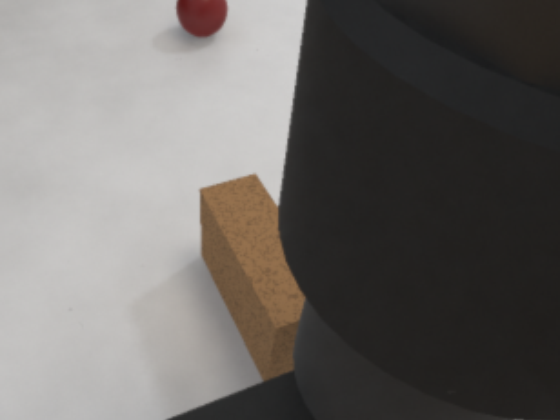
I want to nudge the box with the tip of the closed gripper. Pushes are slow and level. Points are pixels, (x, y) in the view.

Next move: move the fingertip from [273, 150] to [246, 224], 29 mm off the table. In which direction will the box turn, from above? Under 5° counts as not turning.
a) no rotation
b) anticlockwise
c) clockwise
b
